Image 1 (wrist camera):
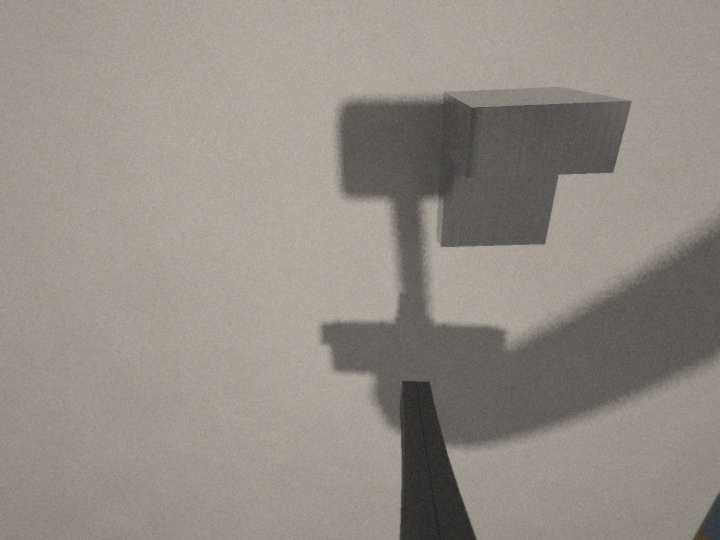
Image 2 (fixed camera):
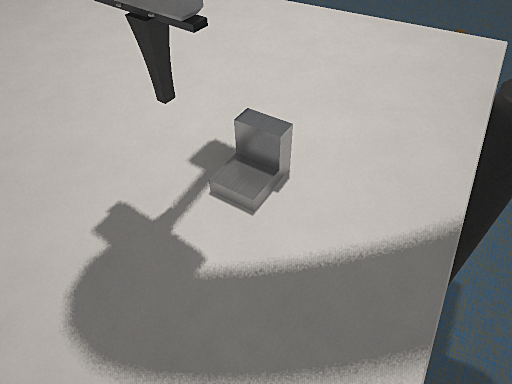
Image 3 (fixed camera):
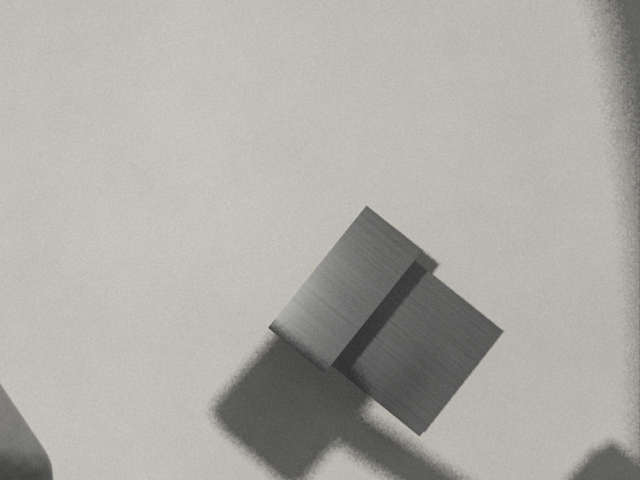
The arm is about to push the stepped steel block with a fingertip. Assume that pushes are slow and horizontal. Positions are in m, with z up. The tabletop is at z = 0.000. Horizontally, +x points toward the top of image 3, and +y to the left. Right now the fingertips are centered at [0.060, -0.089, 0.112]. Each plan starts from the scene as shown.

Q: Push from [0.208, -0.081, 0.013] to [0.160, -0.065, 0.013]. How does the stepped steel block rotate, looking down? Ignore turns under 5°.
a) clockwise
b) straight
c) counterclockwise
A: c

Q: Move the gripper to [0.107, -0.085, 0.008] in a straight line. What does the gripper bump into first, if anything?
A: The stepped steel block

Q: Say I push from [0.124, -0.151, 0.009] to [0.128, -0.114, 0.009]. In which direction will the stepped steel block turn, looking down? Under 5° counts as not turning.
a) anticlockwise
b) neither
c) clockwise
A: b

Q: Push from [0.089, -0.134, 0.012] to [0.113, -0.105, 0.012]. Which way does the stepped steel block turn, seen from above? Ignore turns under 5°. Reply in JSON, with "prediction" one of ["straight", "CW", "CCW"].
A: {"prediction": "straight"}

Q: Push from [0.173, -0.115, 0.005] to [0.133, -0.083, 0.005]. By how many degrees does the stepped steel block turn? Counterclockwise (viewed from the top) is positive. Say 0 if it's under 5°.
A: -18

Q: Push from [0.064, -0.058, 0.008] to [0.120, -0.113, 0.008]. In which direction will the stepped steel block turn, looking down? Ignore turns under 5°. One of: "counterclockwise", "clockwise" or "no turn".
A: counterclockwise

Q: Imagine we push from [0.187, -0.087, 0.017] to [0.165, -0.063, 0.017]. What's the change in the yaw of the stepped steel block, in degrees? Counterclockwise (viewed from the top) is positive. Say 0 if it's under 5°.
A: 19

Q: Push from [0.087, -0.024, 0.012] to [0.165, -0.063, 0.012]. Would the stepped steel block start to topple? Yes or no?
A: No

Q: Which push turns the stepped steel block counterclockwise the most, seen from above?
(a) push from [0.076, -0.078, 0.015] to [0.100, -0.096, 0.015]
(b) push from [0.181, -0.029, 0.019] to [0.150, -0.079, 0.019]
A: (a)

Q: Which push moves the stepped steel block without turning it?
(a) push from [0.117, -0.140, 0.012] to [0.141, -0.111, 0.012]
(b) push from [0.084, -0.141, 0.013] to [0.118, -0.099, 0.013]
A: (b)
